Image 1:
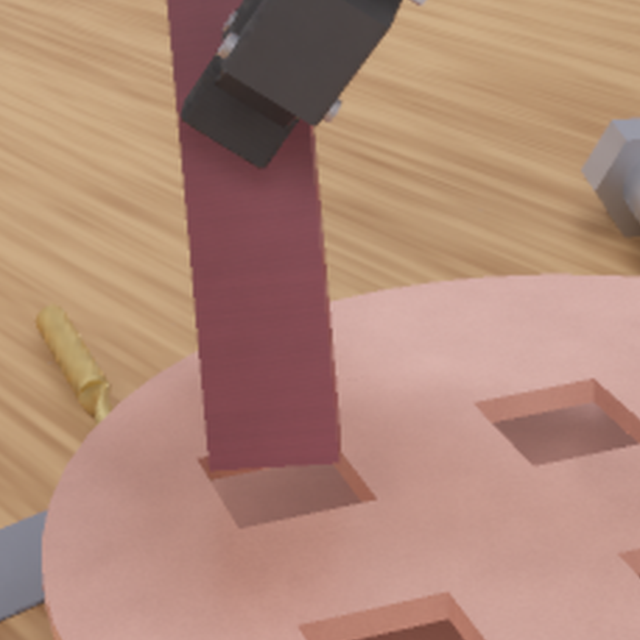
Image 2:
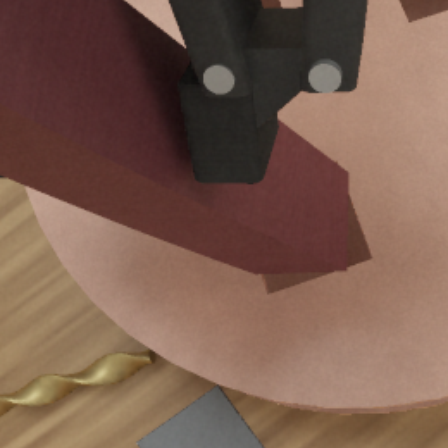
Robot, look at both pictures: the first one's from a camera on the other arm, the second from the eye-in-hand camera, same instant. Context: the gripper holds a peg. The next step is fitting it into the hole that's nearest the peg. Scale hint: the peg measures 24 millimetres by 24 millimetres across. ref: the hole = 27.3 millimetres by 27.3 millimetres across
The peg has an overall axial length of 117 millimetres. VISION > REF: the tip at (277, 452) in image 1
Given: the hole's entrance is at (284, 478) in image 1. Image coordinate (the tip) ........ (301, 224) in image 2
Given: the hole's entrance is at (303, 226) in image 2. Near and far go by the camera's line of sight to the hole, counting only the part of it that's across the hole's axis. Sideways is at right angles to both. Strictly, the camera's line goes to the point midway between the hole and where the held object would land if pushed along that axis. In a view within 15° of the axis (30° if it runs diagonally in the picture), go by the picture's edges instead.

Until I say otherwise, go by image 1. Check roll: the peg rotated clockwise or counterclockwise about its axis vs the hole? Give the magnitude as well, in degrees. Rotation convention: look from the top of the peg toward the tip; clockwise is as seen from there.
21° clockwise

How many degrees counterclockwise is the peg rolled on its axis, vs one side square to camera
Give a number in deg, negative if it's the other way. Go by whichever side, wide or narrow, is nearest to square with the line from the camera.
-4

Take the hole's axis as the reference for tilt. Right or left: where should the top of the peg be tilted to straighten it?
right

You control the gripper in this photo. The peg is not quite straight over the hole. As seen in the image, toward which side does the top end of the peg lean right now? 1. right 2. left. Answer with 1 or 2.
2

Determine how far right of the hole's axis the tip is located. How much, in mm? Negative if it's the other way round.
-1

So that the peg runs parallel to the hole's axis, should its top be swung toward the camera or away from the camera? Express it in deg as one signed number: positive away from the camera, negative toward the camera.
-18

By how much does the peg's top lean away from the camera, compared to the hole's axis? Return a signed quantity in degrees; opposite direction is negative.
18
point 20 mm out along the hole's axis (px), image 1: (279, 386)
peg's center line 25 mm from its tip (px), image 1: (265, 324)
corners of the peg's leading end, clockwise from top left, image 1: (219, 443), (341, 435), (339, 463), (209, 471)
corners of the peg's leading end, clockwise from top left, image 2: (260, 180), (348, 172), (346, 270), (255, 274)
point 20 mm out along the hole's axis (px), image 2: (291, 202)
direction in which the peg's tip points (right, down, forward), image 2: [0.35, 0.37, 0.86]
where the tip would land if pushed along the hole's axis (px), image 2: (304, 230)
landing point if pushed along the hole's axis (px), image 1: (278, 480)

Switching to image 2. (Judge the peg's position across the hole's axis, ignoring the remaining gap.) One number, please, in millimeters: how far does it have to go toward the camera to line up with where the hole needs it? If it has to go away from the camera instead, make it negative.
-1 mm

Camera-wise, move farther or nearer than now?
Farther
